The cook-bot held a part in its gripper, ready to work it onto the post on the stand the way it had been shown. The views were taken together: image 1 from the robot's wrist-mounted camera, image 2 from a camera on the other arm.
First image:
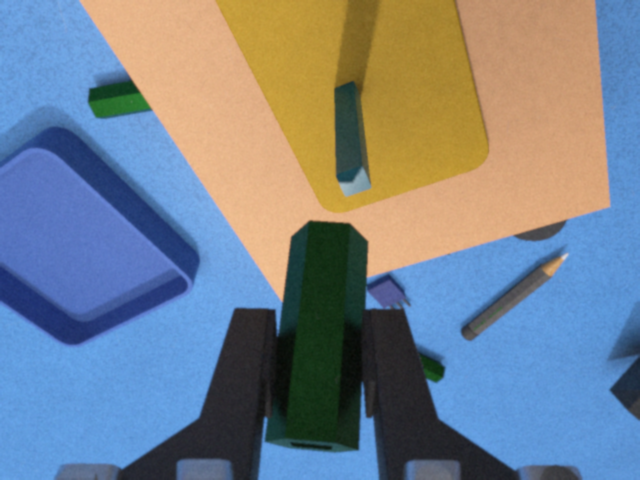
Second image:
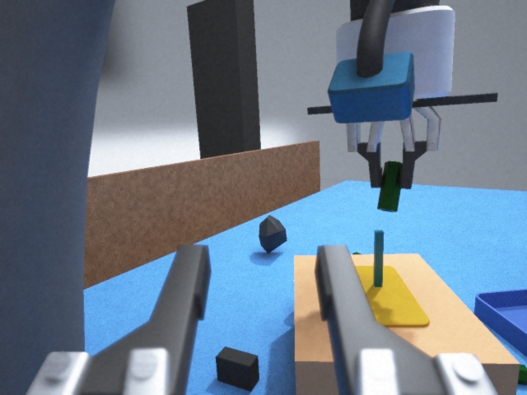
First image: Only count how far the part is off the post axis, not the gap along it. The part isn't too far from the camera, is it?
Yes, it is.
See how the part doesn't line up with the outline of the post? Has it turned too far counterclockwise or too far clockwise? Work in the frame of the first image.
clockwise
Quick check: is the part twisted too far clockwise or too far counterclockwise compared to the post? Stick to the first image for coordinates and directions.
clockwise
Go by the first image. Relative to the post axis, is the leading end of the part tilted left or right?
right
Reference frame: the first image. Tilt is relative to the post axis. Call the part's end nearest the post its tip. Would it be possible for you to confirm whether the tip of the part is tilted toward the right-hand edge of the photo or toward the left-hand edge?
It is tilted toward the right-hand edge.
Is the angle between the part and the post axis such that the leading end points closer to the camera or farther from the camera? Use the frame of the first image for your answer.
closer
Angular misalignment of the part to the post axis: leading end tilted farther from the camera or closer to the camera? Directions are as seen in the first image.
closer
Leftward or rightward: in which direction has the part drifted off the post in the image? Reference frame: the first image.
Leftward
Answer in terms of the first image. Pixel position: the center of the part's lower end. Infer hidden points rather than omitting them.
[329, 237]
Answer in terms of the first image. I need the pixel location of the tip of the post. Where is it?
[353, 181]
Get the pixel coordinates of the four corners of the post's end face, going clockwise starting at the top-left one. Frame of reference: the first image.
[334, 174], [362, 165], [371, 188], [345, 197]
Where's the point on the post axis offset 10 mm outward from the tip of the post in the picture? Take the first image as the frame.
[355, 208]
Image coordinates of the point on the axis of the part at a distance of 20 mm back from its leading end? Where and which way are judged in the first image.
[321, 335]
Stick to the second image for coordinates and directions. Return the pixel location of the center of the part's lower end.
[386, 210]
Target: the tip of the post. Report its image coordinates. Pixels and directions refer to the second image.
[379, 231]
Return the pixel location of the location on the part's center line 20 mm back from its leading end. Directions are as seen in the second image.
[391, 186]
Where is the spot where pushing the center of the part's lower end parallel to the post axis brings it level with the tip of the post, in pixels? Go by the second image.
[386, 230]
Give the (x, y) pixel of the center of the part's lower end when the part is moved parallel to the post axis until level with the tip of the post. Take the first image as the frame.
[329, 190]
